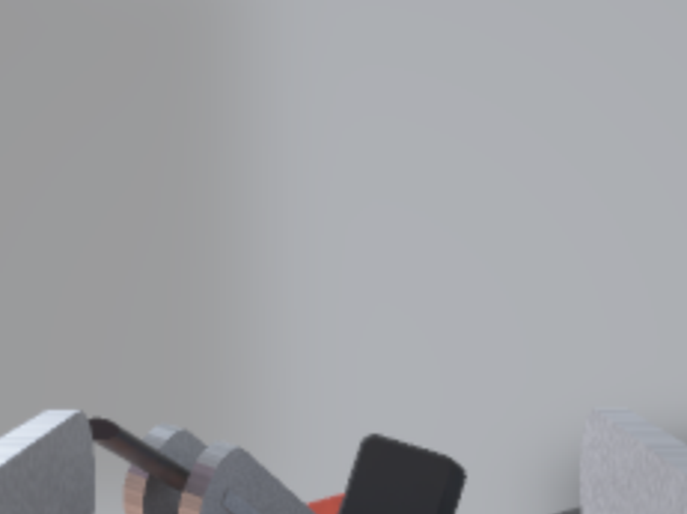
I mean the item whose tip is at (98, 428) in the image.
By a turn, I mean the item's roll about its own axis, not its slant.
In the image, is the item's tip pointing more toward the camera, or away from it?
toward
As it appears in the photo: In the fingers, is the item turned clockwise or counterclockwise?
counterclockwise
